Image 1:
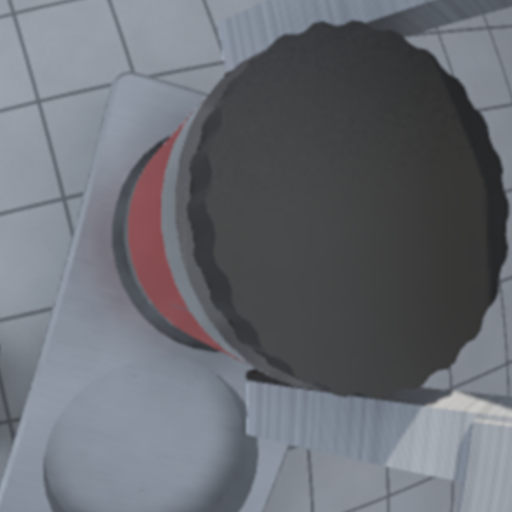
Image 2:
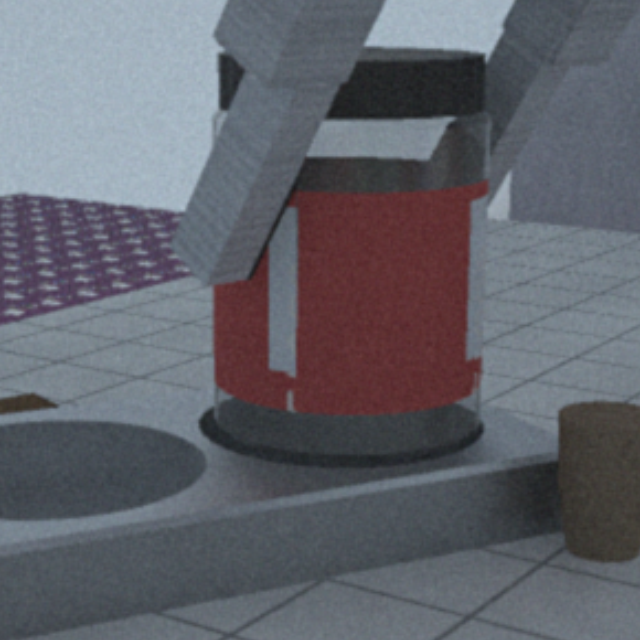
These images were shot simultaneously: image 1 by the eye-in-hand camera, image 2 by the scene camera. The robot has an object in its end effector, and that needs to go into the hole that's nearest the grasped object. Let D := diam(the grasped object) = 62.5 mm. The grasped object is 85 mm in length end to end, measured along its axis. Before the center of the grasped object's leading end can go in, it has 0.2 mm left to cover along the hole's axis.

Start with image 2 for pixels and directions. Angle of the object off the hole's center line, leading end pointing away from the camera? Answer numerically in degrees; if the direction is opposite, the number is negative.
0
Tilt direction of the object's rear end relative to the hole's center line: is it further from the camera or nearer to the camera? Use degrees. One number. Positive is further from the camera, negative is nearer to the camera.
0
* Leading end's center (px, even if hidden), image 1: (226, 233)
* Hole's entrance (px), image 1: (223, 237)
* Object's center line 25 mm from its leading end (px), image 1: (255, 228)
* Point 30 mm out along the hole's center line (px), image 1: (258, 230)
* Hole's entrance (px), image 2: (341, 422)
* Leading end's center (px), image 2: (346, 421)
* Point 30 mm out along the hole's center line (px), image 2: (342, 298)
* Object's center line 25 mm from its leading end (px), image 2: (348, 318)
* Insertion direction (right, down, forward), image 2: [0.00, 0.97, 0.25]
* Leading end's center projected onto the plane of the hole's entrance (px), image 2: (346, 422)
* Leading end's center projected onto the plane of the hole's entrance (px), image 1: (226, 233)
